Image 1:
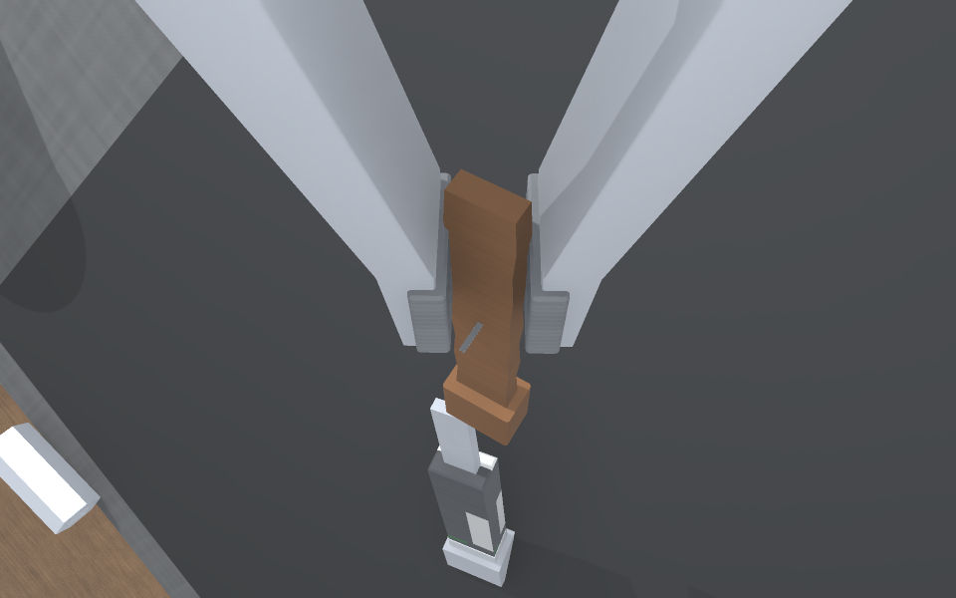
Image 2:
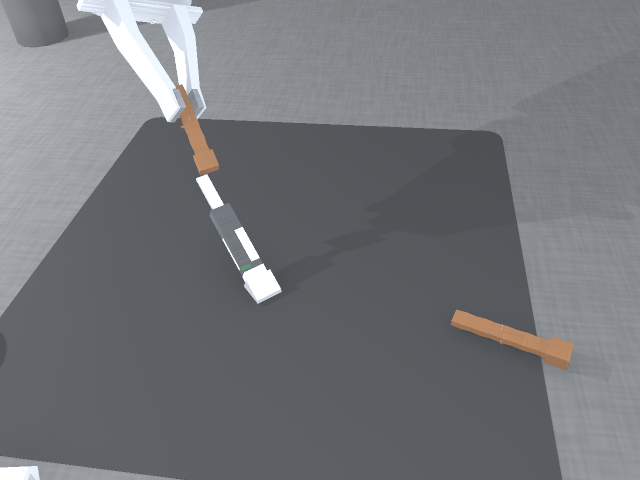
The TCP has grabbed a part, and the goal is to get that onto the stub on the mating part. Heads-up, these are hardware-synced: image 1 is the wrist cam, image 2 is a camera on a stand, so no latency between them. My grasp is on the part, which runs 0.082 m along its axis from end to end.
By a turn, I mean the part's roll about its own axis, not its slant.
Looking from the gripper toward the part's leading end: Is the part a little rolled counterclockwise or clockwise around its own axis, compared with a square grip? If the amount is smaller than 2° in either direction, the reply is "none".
Clockwise
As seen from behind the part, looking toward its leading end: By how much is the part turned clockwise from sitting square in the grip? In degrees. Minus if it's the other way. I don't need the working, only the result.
30
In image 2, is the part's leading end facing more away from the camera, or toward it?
Toward
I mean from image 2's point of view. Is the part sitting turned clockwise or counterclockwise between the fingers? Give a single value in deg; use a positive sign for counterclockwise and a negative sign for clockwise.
30
